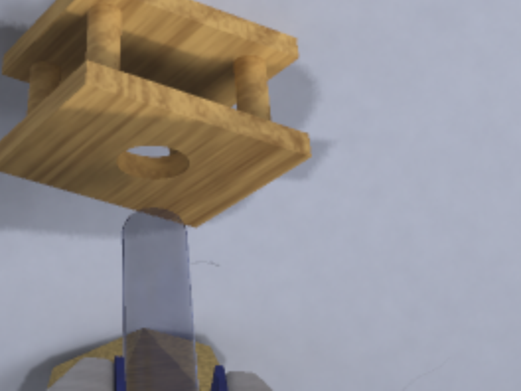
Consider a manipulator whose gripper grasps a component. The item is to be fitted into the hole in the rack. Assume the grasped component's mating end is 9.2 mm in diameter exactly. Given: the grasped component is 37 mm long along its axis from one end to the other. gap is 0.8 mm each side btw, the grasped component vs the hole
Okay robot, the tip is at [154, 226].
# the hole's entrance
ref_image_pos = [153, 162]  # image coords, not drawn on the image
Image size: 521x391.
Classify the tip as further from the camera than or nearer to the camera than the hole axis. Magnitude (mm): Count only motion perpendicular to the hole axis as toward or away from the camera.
0.0 mm

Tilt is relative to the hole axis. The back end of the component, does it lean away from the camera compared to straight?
No

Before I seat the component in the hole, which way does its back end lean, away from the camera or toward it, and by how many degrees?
Toward the camera, by 12 degrees.

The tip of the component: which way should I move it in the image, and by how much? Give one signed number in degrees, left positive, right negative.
-2°

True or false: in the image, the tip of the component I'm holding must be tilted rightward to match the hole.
True

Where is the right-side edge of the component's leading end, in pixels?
[183, 226]

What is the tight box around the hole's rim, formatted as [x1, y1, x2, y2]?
[116, 145, 189, 179]

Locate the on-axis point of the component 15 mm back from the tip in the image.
[158, 329]

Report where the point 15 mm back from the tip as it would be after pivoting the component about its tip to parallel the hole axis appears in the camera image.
[155, 340]

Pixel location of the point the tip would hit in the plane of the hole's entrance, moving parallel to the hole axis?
[153, 162]
